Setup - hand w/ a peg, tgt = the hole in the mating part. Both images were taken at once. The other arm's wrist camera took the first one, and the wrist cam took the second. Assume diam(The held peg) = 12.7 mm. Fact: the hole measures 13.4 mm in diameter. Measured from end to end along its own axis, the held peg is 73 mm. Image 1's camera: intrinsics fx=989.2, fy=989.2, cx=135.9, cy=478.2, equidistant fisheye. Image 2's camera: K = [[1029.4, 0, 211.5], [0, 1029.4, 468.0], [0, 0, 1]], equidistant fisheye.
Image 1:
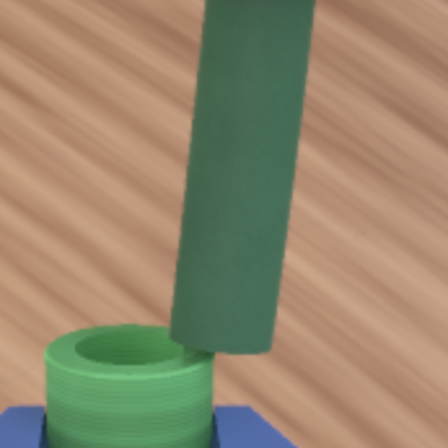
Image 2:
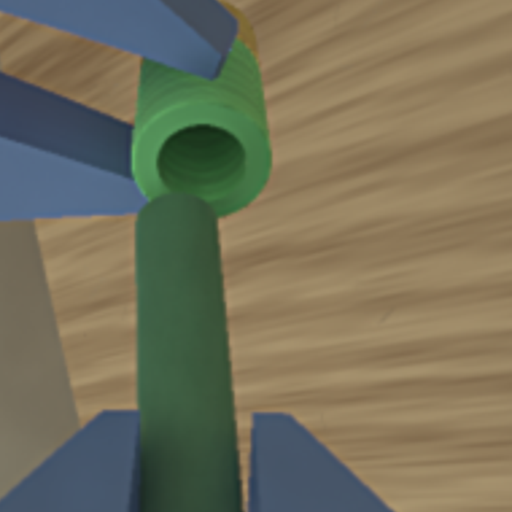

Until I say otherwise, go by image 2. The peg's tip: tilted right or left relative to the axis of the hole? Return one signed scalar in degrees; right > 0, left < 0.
-2
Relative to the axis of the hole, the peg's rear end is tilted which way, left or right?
right
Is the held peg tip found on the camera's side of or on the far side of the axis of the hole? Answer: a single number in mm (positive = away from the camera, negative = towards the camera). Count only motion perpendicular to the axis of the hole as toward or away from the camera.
+10
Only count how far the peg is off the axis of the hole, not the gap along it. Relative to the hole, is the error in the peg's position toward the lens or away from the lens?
Away from the lens
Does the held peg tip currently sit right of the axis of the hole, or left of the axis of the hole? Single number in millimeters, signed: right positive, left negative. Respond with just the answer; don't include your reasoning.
-4
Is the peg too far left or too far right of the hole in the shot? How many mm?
Left, 4 mm
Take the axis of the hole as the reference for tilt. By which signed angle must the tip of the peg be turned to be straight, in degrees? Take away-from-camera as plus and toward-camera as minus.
+7°
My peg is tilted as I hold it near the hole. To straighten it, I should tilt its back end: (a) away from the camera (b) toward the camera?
b
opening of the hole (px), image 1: [129, 347]
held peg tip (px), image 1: [220, 341]
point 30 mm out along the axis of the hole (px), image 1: [129, 99]
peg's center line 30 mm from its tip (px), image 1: [249, 94]
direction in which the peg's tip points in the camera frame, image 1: [-0.10, 0.93, 0.36]
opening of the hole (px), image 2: [202, 163]
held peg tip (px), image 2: [176, 225]
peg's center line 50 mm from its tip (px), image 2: [190, 496]
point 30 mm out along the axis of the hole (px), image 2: [204, 285]
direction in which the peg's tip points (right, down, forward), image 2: [-0.06, -0.81, 0.59]
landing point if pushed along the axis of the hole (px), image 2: [176, 221]
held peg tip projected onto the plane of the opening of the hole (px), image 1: [220, 348]
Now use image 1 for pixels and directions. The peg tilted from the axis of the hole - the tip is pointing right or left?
left
